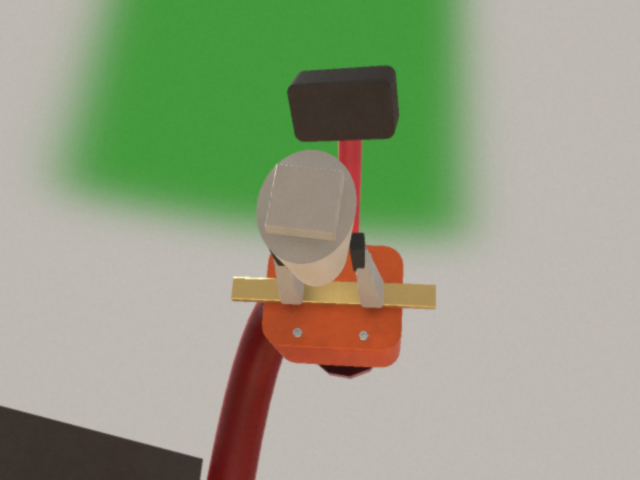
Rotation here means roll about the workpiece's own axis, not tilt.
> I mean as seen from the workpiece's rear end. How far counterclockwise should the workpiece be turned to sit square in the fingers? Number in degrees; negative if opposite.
-5
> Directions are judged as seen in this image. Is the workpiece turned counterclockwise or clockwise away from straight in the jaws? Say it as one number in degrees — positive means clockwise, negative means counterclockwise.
+5
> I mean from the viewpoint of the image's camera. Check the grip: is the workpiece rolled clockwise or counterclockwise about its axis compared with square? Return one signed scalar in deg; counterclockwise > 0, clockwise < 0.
-5
